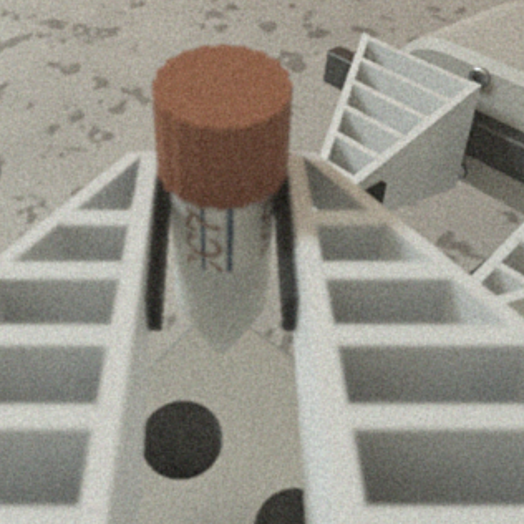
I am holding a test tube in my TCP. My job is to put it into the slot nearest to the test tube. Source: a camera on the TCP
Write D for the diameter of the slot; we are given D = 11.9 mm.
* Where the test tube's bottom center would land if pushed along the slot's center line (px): (222, 438)

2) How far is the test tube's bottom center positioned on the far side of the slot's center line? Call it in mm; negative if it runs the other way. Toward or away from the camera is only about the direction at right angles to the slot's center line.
-0.3

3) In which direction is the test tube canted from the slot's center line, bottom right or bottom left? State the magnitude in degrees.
0°
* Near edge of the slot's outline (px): (181, 480)
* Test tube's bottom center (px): (222, 343)
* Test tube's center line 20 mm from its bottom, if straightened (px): (222, 235)
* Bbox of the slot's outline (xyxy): [140, 400, 223, 480]
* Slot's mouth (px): (181, 438)
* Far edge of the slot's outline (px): (181, 400)
